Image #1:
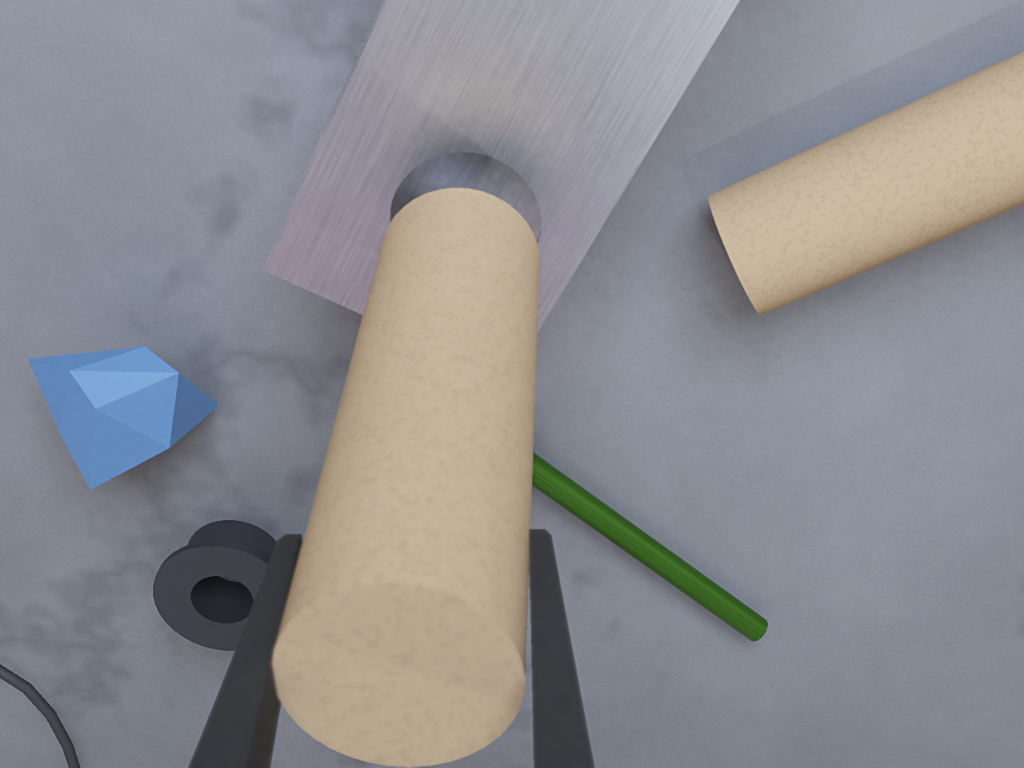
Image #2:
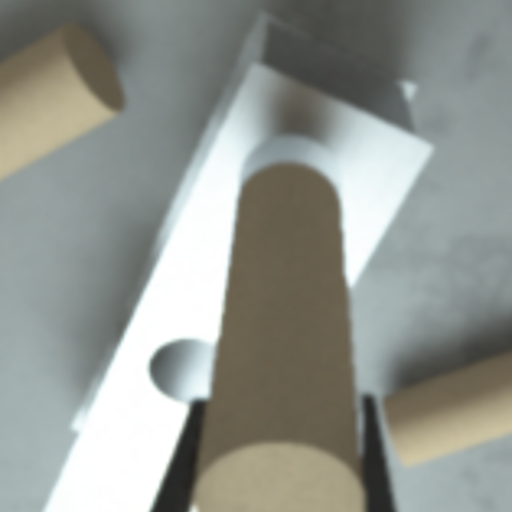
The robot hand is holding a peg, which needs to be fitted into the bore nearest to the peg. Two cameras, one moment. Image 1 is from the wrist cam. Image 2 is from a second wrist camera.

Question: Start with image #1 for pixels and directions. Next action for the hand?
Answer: It's lined up and straight, so guide it straight in.
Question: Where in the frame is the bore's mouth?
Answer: (465, 223)
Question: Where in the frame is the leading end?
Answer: (460, 261)
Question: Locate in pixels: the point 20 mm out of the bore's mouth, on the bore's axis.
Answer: (457, 274)
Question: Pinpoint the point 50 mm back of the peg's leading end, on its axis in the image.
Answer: (436, 423)
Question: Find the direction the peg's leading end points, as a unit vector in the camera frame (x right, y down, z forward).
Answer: [0.03, -0.54, 0.84]
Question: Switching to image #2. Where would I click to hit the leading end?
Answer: (288, 210)
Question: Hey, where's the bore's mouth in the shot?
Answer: (290, 183)
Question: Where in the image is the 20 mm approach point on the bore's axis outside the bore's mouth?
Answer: (288, 220)
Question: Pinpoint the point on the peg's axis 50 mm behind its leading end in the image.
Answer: (285, 325)
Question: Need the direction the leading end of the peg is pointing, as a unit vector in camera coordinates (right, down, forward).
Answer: [-0.04, -0.56, 0.83]
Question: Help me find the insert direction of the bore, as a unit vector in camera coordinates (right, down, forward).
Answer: [-0.04, -0.56, 0.83]
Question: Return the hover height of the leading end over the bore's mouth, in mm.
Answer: 15 mm
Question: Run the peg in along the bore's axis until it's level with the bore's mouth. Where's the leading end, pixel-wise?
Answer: (289, 183)
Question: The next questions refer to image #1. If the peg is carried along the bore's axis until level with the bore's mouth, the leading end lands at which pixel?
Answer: (465, 223)
